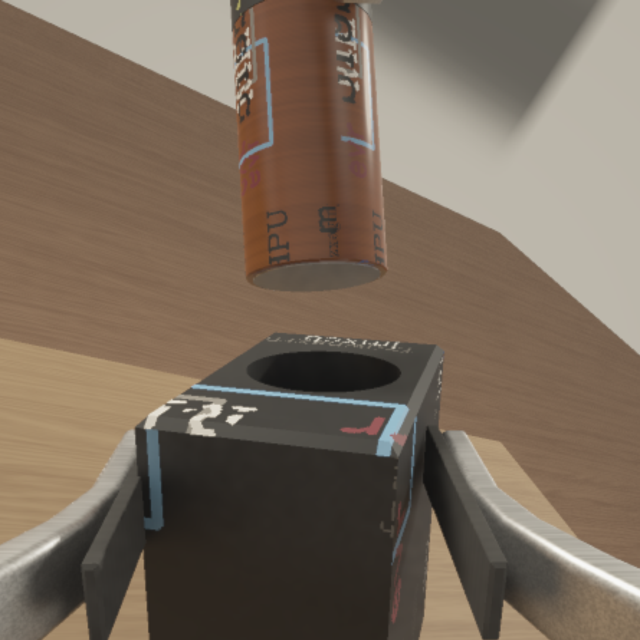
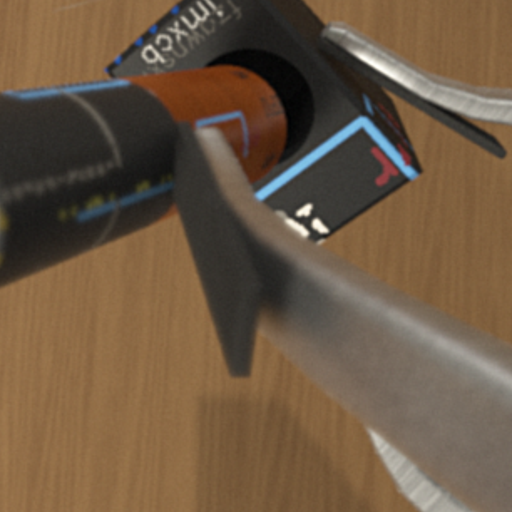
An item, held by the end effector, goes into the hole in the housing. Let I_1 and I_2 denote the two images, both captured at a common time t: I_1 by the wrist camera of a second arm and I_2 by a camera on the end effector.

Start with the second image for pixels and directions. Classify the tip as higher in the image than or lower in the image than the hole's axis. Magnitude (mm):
0 mm

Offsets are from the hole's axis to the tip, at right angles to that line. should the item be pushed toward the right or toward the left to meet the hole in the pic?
toward the right

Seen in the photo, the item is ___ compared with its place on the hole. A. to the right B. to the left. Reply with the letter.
B

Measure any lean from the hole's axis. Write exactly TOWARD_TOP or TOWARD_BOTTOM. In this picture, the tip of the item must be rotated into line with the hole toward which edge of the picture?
TOWARD_TOP

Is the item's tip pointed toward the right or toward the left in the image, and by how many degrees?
Toward the right, 20°

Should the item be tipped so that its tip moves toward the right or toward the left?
Its tip should move toward the left.

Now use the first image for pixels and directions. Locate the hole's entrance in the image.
(323, 369)

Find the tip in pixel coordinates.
(316, 278)

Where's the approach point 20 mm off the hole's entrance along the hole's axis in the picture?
(326, 212)

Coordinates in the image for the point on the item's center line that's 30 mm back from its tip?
(303, 51)

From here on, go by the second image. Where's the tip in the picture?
(227, 126)

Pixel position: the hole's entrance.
(249, 110)

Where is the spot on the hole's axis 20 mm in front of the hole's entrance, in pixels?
(240, 145)

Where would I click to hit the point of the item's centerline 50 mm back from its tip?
(25, 179)

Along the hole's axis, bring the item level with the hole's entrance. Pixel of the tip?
(233, 107)

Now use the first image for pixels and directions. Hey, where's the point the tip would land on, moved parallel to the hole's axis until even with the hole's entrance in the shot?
(315, 365)

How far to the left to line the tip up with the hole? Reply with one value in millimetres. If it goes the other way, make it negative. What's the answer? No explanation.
-1

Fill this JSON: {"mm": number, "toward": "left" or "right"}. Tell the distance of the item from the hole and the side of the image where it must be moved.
{"mm": 1, "toward": "right"}
